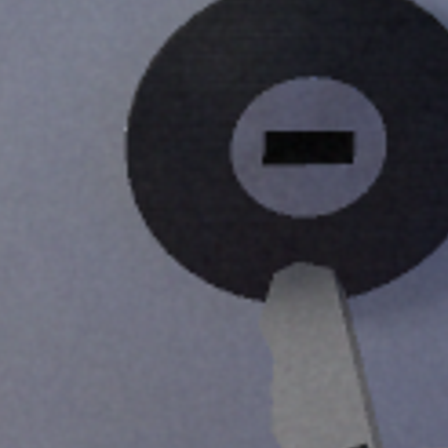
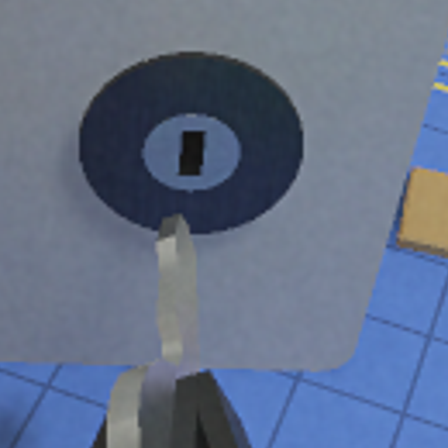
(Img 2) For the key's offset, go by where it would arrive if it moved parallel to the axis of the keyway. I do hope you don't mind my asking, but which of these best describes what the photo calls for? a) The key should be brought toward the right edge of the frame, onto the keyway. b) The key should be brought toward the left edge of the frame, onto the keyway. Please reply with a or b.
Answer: a
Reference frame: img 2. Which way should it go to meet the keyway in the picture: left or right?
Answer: Right
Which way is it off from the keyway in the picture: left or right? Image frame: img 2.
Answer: Left
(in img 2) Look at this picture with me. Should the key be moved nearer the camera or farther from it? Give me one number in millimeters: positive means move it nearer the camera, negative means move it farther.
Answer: -2.8 mm
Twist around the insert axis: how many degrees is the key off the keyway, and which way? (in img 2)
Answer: 29°, counterclockwise
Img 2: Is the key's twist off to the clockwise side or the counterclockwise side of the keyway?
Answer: counterclockwise
